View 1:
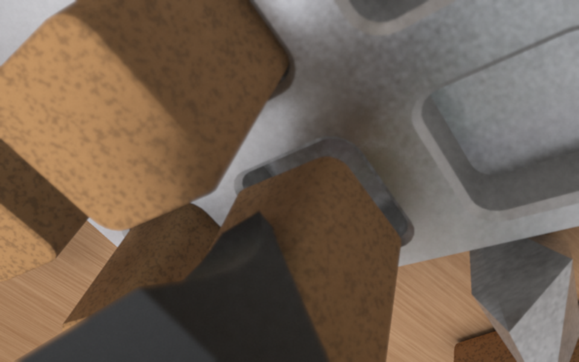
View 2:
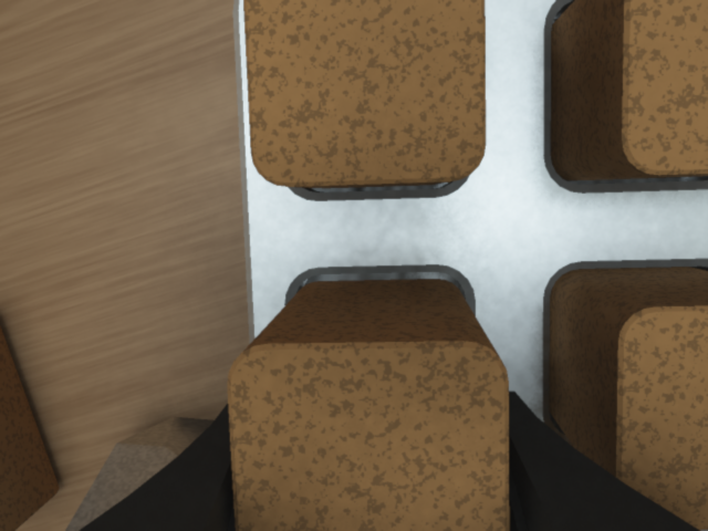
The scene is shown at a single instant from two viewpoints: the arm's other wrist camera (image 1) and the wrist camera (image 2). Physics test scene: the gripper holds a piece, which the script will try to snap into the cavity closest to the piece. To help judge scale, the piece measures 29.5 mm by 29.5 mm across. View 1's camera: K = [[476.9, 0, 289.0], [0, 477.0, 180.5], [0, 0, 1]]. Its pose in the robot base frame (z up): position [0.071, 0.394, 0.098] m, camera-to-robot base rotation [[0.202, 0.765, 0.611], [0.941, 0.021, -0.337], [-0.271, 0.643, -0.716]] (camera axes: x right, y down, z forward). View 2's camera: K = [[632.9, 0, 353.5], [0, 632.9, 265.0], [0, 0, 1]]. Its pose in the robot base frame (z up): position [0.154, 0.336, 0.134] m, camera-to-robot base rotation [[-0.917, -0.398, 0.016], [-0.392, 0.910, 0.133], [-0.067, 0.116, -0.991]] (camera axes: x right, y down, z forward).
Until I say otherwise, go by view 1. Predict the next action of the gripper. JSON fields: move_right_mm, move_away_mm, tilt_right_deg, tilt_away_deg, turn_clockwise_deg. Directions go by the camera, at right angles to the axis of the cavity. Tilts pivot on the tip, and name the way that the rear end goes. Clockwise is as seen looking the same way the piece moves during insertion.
{"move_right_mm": 0.1, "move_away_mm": -0.3, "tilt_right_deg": 0, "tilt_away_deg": 0, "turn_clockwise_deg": 0}
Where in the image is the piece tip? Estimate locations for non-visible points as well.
(317, 219)
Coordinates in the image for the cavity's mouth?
(321, 210)
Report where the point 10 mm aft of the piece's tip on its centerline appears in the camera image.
(307, 253)
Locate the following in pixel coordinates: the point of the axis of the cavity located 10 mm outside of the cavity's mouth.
(311, 242)
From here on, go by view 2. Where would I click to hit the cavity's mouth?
(380, 359)
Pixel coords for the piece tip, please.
(379, 362)
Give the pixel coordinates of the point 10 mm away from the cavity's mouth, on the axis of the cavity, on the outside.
(379, 375)
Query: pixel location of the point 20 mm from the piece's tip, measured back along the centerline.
(376, 400)
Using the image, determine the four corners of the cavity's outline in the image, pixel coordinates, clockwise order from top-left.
(291, 276), (466, 272), (468, 442), (298, 442)
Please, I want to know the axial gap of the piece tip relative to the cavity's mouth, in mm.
2.9
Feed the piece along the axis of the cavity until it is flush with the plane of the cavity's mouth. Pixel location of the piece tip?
(380, 358)
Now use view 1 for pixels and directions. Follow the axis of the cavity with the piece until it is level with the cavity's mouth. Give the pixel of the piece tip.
(320, 210)
